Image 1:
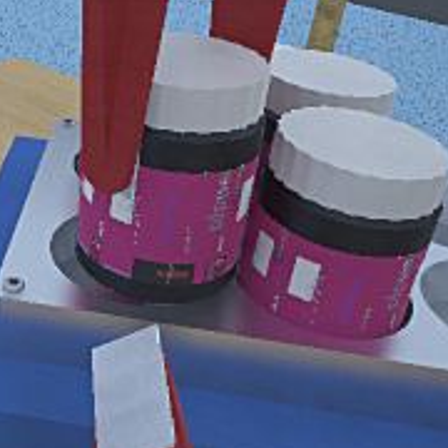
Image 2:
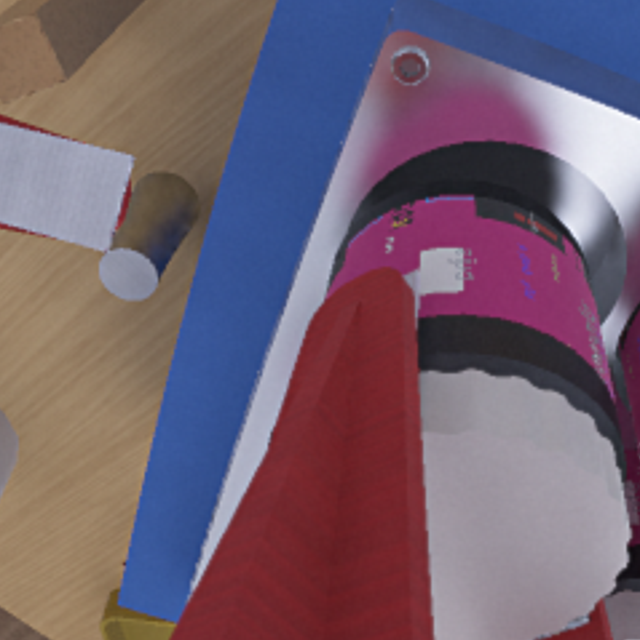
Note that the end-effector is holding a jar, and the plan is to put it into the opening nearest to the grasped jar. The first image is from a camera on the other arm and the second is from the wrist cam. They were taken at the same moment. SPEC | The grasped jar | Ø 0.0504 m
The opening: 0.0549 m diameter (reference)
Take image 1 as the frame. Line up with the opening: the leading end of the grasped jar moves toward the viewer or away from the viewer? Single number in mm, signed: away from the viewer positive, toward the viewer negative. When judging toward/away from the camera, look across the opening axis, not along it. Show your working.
Image 1: leading end at (154, 258), opening at (135, 252)
Image 2: leading end at (459, 290), opening at (485, 268)
Let g be the gap along the axis, d the offset away from image 1's camera, and s the offset to the right in image 1
s ≈ 6.2 mm
In image 1 it looks -0.8 mm out along the axis: 0.84 g + 0.55 d - 0.01 s = -0.8
In image 2 it looks -5.0 mm across the axis (right is positive): 0.89 d - 0.45 s = -5.0
Solving: g = 0.7 mm, d = -2.5 mm
Final answer: 2.5
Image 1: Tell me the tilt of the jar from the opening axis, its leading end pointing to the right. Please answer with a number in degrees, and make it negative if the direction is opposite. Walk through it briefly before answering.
Leading end at (154, 258)
50 mm back along its center line: (175, 113)
If it were straight, that would be at (179, 113)
The difference has a component of 4.3 px to the left
At about 3.53 px/mm, that's 4.3 / 3.53 = 1.2 mm
Its rear end leans asin(1.2 / 50) = 1° that way, so its leading end points to the right
Final answer: 1
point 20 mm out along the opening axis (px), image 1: (143, 198)
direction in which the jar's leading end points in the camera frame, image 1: [-0.07, 0.89, 0.44]
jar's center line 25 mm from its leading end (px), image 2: (459, 370)
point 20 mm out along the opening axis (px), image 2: (486, 332)
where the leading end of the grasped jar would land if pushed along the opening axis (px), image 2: (459, 288)
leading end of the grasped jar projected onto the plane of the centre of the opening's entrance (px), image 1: (153, 260)
